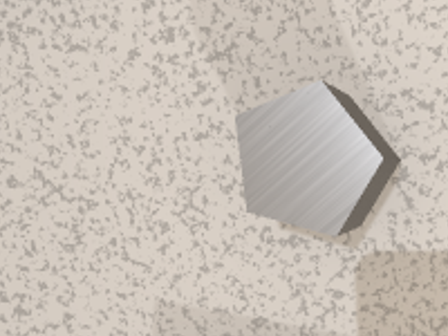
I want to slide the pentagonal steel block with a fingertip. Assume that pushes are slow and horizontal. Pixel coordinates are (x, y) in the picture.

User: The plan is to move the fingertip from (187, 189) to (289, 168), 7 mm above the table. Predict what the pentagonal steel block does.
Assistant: It slides along with almost no turn.
